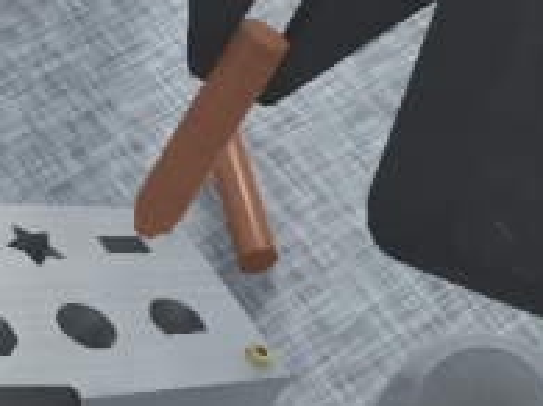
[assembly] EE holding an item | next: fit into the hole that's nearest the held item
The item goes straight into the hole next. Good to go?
Yes. It's lined up and straight, so push it straight in.
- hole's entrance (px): (86, 325)
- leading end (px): (144, 230)
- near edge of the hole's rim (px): (76, 342)
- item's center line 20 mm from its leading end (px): (199, 140)
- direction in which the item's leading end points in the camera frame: [-0.53, 0.78, 0.34]
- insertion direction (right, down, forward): [-0.53, 0.78, 0.33]
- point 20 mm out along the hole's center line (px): (138, 241)
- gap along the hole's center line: 22.8 mm
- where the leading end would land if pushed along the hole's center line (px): (84, 328)
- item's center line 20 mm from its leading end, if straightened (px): (199, 140)
